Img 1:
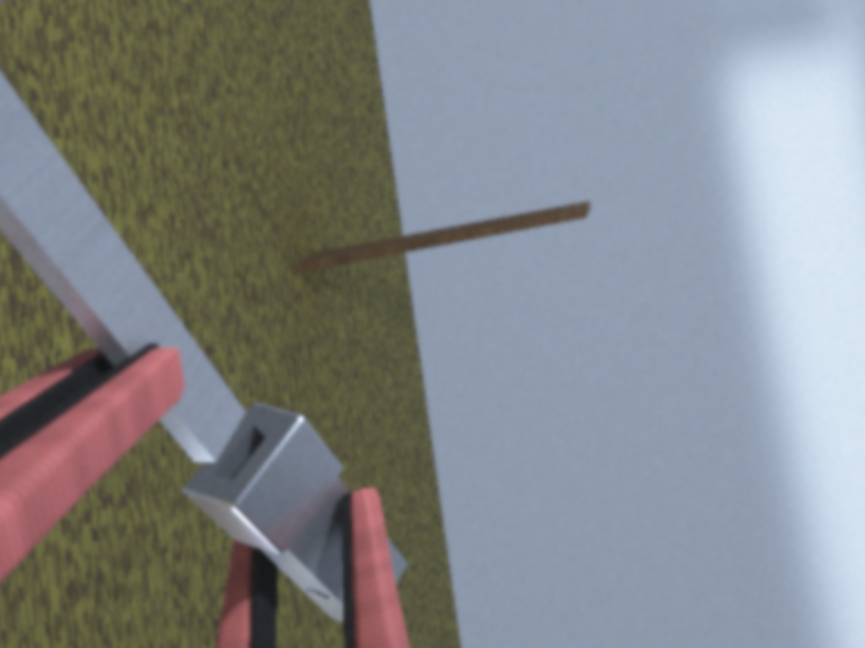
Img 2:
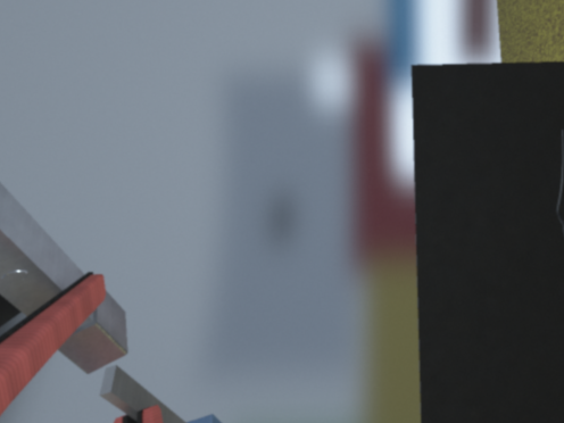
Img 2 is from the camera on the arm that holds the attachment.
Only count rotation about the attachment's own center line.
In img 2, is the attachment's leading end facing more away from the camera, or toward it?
away

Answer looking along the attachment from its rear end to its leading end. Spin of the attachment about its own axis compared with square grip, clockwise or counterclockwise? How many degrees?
counterclockwise, 31.5 deg

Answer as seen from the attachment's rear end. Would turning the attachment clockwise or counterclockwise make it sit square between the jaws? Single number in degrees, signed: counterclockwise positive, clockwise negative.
-31.5
